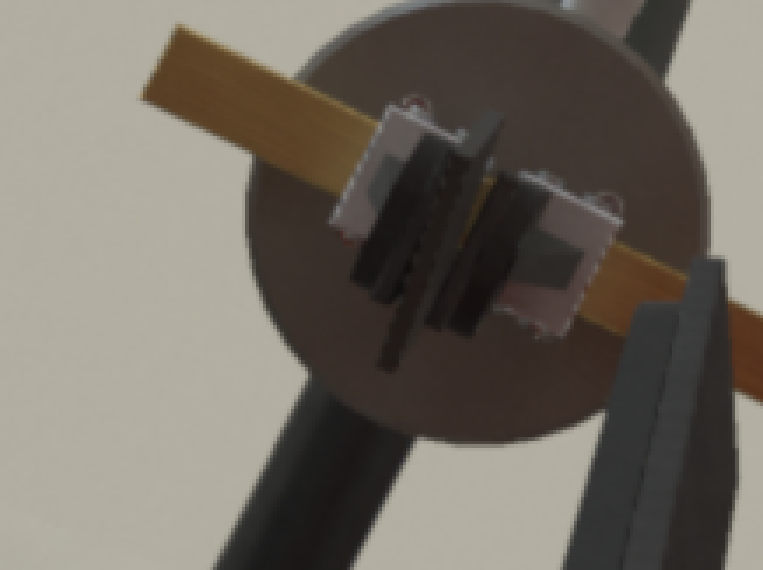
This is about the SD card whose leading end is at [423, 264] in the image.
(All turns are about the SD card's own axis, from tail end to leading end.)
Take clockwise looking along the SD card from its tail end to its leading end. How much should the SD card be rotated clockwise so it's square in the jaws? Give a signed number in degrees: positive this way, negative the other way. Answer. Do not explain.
-6.4
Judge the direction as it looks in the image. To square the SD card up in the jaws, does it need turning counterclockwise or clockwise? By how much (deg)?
Clockwise, 6.4°
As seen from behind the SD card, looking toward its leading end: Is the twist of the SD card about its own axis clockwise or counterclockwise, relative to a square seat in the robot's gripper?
Clockwise
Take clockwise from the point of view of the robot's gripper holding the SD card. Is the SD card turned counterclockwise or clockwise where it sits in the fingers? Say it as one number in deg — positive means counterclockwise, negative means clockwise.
-6.4
